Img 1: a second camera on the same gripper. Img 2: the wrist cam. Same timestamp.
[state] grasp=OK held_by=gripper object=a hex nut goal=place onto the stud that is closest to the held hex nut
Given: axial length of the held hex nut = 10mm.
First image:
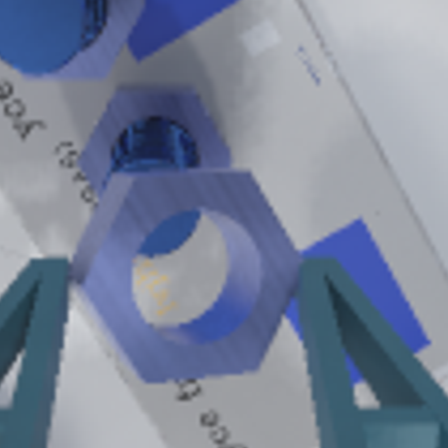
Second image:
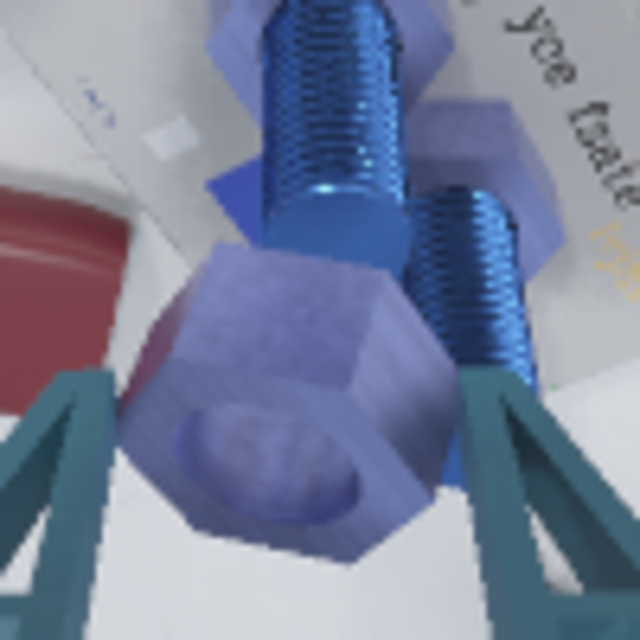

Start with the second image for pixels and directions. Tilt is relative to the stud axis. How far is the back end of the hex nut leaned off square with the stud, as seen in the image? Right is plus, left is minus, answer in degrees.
-16°
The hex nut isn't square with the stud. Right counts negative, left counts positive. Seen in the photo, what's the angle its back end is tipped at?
16°
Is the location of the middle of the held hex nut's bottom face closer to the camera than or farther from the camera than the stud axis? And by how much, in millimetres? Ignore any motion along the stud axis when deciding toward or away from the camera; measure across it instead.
2.4 mm closer
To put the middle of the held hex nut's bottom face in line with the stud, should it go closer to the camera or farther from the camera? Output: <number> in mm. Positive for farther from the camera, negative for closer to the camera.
2.4
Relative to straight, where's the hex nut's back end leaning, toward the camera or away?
It's leaning away from the camera.
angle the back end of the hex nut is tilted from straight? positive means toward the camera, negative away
-9°
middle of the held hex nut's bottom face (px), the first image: (169, 264)
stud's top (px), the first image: (149, 209)
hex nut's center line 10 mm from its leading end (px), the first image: (197, 277)
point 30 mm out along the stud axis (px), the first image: (140, 289)
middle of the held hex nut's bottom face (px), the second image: (307, 349)
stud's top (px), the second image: (337, 249)
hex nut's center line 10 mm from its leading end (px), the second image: (266, 465)
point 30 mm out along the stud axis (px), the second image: (348, 547)
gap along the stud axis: 14.2 mm
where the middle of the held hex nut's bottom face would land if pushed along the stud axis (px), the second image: (305, 224)
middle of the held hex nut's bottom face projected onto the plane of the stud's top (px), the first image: (170, 229)
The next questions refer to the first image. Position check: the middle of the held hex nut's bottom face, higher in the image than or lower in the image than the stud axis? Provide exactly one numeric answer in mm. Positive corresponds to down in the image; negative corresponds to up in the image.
2.3
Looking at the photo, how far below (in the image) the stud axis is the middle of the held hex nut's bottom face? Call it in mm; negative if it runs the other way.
2.3
